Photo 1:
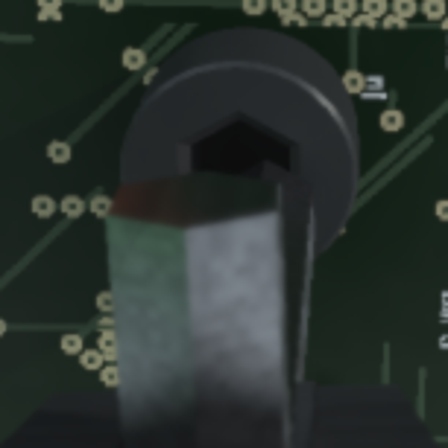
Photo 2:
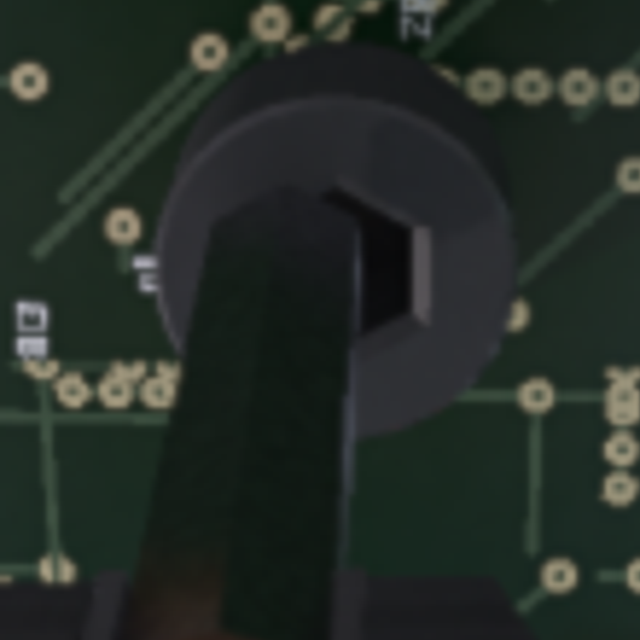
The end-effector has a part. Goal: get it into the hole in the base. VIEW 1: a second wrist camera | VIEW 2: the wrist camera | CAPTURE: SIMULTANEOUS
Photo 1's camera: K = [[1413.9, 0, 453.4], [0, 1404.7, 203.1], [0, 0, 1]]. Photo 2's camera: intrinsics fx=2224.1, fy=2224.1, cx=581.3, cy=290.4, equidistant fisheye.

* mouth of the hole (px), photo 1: (239, 176)
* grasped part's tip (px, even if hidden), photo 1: (267, 208)
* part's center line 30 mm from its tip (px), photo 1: (238, 372)
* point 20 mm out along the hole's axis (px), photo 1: (217, 279)
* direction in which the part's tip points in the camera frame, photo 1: [-0.07, -0.32, 0.95]
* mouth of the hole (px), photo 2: (335, 275)
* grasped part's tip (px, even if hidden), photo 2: (287, 255)
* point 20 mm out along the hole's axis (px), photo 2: (319, 440)
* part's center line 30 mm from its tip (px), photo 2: (246, 562)
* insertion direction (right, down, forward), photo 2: [-0.07, -0.36, 0.93]
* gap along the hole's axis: 0.2 cm
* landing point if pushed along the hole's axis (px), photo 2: (290, 241)
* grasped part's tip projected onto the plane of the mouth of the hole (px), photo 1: (269, 198)

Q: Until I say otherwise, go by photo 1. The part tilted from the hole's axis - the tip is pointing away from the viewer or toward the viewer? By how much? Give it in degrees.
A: away, 2 degrees

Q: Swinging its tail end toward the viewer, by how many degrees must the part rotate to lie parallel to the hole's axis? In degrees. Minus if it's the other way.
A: -2

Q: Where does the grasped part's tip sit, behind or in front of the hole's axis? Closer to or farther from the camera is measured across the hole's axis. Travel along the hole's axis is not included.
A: behind

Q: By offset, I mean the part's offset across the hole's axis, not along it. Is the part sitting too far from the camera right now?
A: Yes
